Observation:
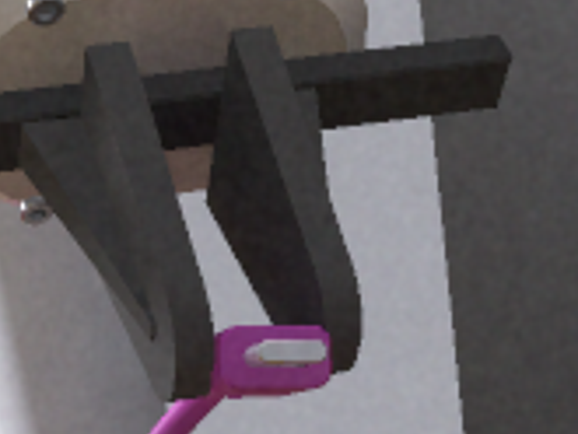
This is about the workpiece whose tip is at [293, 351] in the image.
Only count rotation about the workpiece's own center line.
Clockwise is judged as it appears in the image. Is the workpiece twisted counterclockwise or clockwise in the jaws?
clockwise
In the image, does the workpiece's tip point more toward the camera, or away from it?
toward
